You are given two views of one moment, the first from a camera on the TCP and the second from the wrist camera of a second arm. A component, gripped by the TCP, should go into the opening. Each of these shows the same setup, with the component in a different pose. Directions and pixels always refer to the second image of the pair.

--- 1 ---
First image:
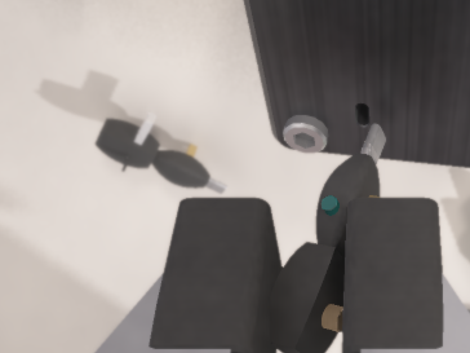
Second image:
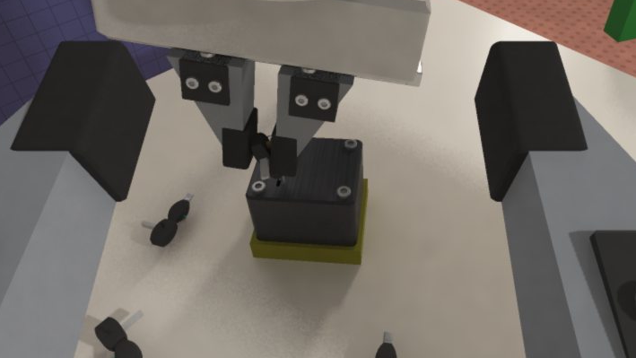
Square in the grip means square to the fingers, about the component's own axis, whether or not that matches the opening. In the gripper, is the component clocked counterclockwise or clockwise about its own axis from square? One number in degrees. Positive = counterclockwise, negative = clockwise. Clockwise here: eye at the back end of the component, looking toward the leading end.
17

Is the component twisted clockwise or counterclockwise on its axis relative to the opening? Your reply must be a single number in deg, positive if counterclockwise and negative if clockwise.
14

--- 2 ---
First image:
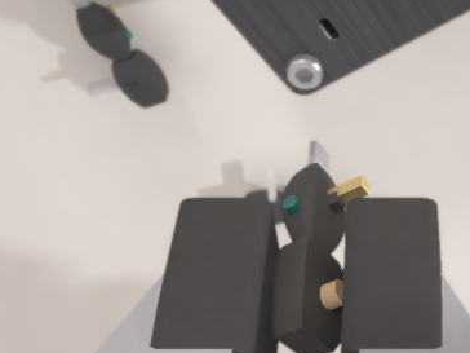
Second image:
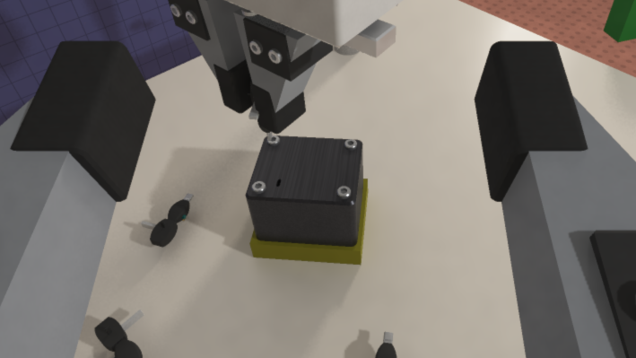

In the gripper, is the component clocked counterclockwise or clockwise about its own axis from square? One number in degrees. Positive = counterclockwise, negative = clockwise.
32

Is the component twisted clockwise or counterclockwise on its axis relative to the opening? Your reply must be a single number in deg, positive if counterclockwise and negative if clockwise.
0
